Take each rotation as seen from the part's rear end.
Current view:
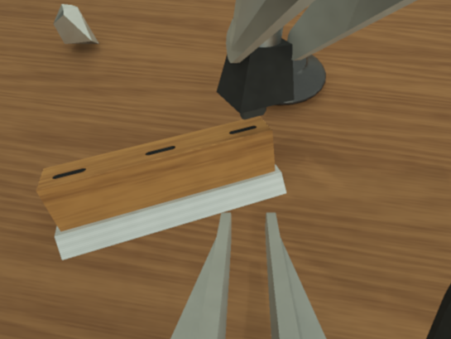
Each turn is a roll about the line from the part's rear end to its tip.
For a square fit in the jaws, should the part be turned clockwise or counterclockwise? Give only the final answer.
Clockwise
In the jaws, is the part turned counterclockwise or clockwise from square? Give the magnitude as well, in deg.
Counterclockwise, 15°
